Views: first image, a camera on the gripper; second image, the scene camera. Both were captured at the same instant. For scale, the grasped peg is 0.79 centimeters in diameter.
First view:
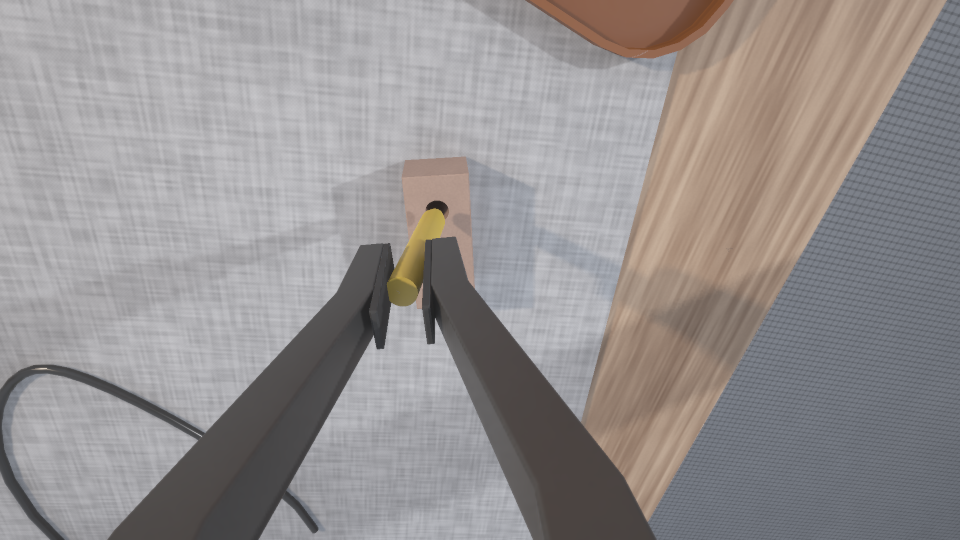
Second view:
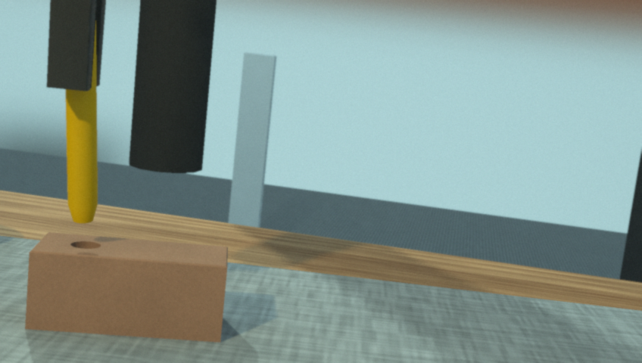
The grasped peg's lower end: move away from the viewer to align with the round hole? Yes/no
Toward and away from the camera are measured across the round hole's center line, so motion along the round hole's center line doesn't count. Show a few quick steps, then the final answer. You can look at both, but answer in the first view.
The first view: tip at x=435, y=216, round hole at x=437, y=211
The second view: tip at x=83, y=220, round hole at x=85, y=244
Let g be the gap along the axis, d the offset away from the first view's camera, and s the offset to the right in the first view
s ≈ -0.6 mm
In the first view it looks 1.6 mm out along the axis: 0.36 g + 0.93 d = 1.6
In the second view it looks 6.8 mm out along the axis: 0.97 g - 0.06 d + 0.24 s = 6.8
Solving: g = 7.1 mm, d = -1.0 mm
Answer: yes
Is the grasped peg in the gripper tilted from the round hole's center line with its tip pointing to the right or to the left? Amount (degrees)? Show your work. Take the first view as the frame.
Tip at x=435, y=216
50 mm back along its center line: x=405, y=283
If it were straight, that would be at x=434, y=292
The difference has a component of 29.1 px to the left
At about 4.12 px/mm, that's 29.1 / 4.12 = 7.1 mm
Its back end leans asin(7.1 / 50) = 8° that way, so its tip points to the right
Answer: 8 degrees right
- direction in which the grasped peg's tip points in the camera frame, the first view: [0.07, -0.43, 0.90]
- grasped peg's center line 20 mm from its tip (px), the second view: x=82, y=149
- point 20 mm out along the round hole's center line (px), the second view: x=90, y=173
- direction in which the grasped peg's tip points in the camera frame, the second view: [-0.07, 0.95, 0.30]
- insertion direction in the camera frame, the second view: [-0.11, 0.98, 0.16]
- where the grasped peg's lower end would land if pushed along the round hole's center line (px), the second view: x=81, y=245
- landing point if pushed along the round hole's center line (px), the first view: x=435, y=208
